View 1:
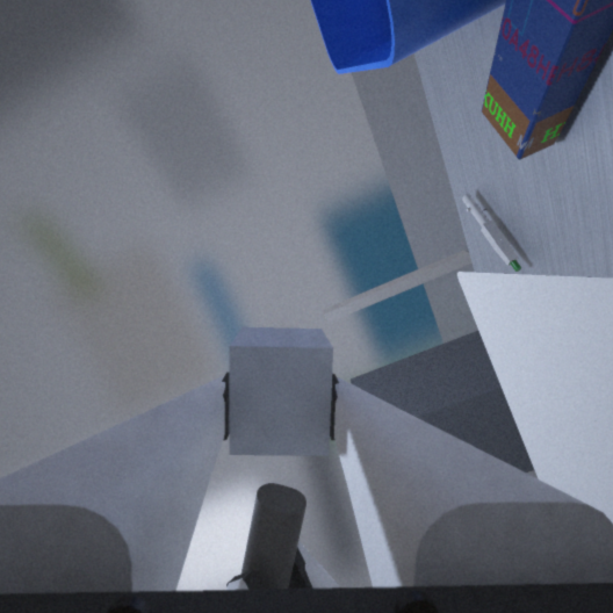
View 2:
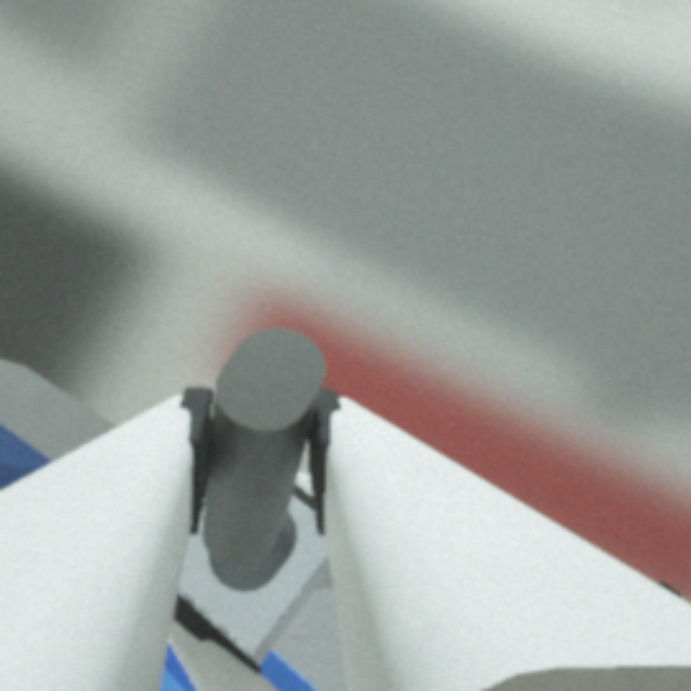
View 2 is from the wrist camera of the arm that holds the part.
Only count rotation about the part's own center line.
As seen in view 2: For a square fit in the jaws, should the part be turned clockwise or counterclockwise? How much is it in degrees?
27° counterclockwise

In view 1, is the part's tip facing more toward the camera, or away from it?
toward

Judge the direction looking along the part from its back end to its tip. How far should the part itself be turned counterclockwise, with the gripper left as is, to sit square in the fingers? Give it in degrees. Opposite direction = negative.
27

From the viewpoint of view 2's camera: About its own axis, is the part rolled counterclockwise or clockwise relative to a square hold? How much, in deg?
27° clockwise
